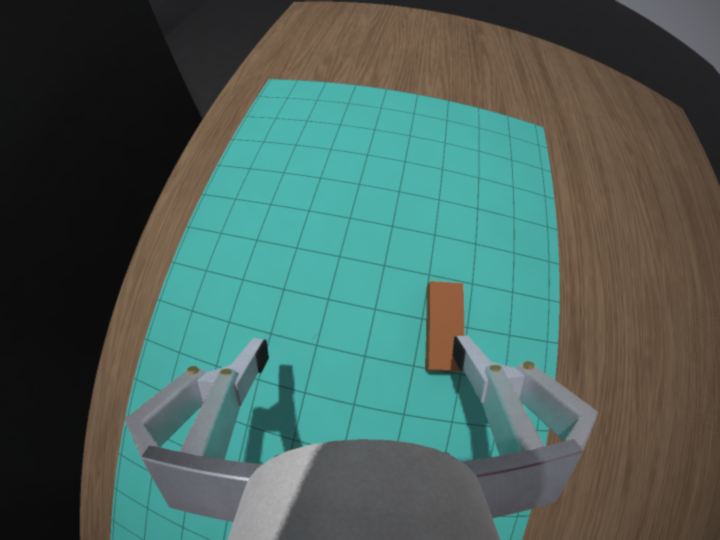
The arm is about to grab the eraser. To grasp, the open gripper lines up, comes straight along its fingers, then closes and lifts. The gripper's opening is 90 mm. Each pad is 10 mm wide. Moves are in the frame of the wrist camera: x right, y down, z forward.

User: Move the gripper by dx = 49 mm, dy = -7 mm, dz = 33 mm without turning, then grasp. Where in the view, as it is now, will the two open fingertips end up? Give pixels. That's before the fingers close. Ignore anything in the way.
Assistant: (367, 324) and (513, 318)

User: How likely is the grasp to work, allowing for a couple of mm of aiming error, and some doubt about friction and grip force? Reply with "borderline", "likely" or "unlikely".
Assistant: likely
